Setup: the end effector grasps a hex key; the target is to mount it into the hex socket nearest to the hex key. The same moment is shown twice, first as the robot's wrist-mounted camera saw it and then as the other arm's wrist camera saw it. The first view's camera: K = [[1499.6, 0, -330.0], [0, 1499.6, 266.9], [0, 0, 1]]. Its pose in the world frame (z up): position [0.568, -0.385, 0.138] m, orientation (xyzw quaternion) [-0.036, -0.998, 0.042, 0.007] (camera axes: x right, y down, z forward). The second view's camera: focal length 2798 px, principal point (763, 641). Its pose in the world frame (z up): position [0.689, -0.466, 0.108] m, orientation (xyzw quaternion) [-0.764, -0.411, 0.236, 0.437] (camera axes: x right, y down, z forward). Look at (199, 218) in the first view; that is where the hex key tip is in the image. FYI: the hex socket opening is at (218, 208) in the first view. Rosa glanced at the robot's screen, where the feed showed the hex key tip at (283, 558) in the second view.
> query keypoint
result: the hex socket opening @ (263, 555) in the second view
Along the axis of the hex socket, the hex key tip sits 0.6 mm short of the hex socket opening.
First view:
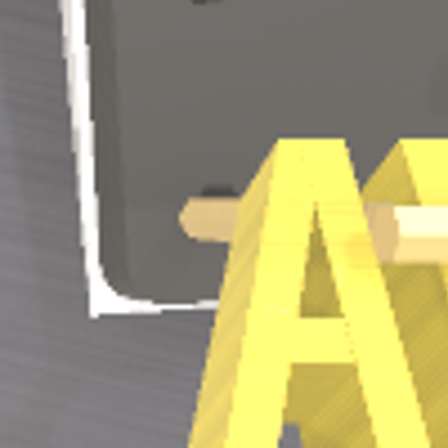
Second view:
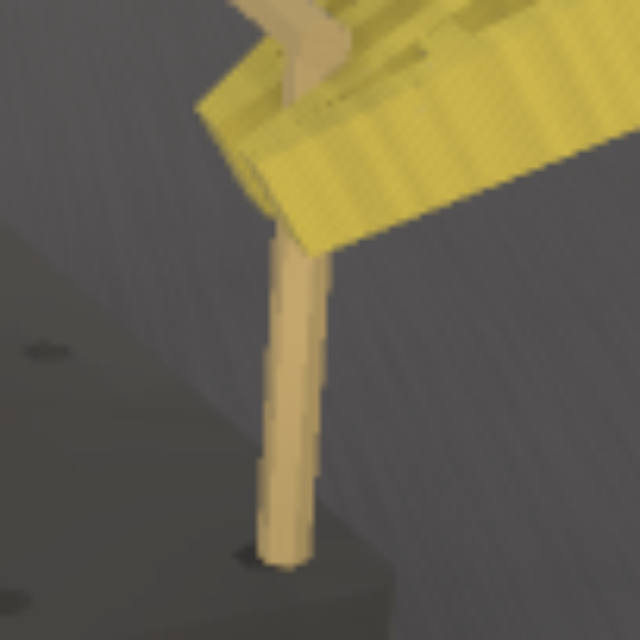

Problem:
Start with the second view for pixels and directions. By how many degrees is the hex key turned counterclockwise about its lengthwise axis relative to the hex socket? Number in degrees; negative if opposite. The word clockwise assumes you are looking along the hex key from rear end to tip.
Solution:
-4

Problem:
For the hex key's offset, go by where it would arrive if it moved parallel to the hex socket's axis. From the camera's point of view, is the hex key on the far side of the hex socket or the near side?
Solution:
The near side

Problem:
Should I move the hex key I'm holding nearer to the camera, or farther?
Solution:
I should move it farther.
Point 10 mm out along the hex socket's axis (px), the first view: (267, 208)
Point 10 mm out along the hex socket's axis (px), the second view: (265, 429)
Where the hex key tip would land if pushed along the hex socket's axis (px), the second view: (282, 565)

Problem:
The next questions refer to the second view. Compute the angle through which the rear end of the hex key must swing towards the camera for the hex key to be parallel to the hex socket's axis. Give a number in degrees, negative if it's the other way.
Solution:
-1
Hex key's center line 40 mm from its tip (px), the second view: (316, 18)
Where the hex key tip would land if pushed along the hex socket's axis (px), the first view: (197, 217)

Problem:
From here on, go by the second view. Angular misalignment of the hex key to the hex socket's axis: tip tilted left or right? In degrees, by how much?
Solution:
Left, 2°

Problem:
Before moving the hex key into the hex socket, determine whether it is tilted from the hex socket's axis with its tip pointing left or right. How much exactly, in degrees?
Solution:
Left, 2°
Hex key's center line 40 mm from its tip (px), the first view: (429, 234)

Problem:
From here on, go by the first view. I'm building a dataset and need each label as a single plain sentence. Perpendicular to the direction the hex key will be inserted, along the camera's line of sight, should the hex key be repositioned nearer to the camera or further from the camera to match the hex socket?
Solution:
It should be repositioned further from the camera.
